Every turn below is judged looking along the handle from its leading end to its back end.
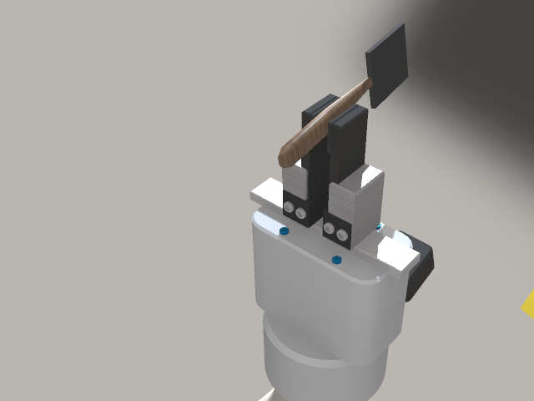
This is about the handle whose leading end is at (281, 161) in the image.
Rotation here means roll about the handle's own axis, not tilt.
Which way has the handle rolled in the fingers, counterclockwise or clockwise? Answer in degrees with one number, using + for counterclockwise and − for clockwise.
10
